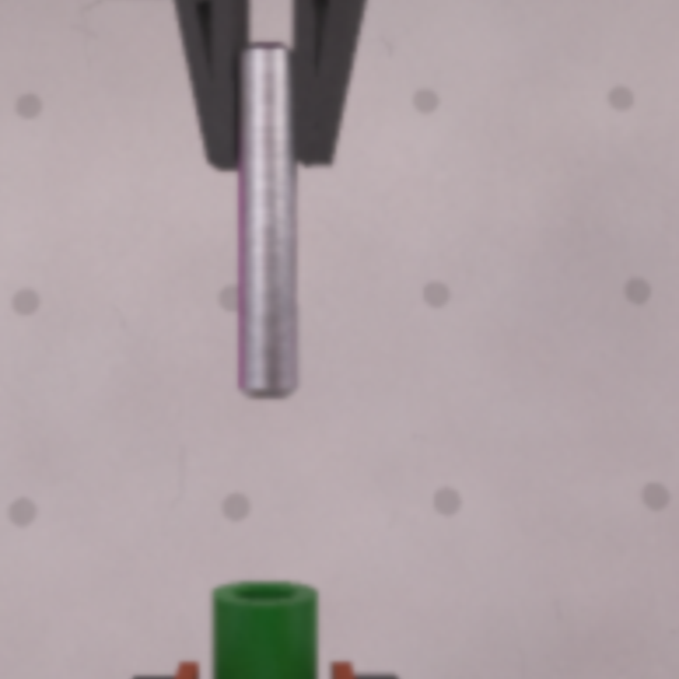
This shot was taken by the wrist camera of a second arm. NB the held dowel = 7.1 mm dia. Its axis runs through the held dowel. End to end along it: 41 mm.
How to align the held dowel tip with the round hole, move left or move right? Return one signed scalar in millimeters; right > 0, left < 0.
-0.4
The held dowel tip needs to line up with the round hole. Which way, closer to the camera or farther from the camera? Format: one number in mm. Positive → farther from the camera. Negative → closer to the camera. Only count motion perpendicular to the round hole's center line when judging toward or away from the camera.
7.1
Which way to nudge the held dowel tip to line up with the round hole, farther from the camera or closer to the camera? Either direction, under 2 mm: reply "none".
farther
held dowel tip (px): (267, 397)
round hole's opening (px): (264, 592)
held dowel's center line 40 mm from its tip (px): (267, 53)
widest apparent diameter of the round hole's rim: 60 px
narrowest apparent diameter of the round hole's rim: 14 px
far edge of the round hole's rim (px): (265, 585)
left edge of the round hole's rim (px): (234, 592)
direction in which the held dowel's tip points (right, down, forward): [0.00, 1.00, -0.03]
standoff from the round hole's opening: 23.8 mm
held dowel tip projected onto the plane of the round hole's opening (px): (268, 606)
